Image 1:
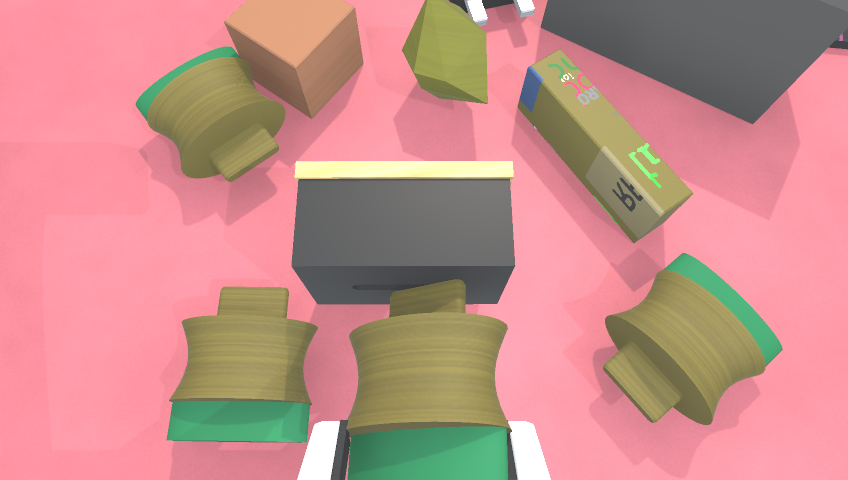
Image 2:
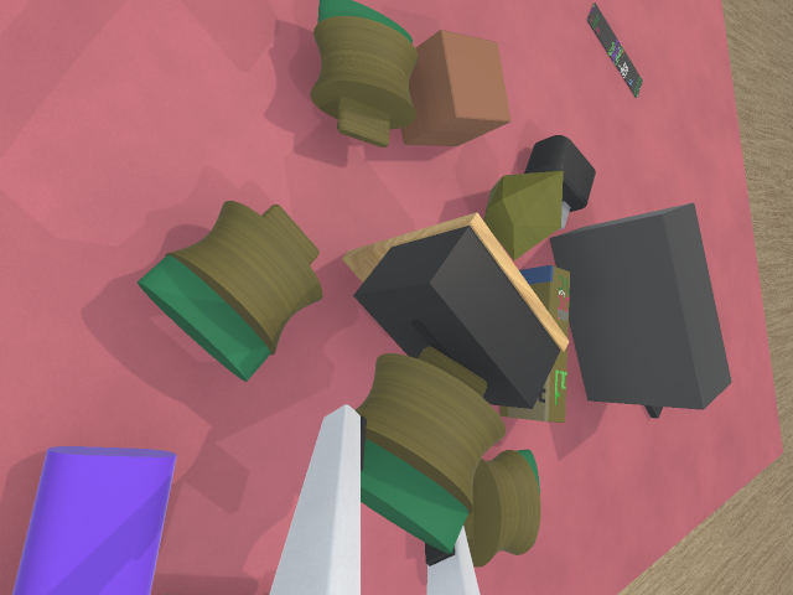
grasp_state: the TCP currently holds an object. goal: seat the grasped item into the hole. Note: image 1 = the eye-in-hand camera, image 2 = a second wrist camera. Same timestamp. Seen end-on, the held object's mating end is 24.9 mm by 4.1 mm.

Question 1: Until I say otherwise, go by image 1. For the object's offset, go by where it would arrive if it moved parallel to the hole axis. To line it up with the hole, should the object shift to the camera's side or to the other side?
the other side
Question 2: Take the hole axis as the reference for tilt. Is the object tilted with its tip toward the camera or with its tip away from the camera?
It's tilted 6° with its tip away from the camera.
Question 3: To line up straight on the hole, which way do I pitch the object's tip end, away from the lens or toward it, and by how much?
Toward the lens, 6°
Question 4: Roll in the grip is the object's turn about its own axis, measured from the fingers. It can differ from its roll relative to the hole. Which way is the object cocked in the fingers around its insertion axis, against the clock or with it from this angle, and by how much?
Against the clock, 32°
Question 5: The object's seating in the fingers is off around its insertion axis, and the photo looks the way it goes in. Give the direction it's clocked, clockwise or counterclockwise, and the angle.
counterclockwise, 32°
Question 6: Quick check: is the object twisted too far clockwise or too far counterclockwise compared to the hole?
counterclockwise
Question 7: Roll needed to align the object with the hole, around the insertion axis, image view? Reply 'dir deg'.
cw 32
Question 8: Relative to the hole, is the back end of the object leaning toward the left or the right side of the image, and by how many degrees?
Toward the left side, 2 degrees
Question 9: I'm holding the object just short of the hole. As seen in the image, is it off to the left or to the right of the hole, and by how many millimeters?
To the right, 9 mm
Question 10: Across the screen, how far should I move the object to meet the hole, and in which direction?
9 mm to the left
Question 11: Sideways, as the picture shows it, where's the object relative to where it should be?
Too far right
